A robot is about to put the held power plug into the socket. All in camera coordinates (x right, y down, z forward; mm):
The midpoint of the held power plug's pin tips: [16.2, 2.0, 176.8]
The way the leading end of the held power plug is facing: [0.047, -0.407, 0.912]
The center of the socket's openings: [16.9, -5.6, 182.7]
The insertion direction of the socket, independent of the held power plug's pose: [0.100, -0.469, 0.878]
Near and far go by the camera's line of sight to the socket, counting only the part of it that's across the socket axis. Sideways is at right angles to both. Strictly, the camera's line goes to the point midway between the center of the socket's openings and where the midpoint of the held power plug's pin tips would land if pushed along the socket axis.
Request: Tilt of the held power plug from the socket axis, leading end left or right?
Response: left
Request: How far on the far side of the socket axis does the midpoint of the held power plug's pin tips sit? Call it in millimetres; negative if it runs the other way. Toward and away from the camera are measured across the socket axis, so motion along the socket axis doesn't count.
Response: +4.0
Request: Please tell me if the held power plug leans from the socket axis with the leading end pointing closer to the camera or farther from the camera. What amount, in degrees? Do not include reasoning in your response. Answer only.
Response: farther, 4 deg
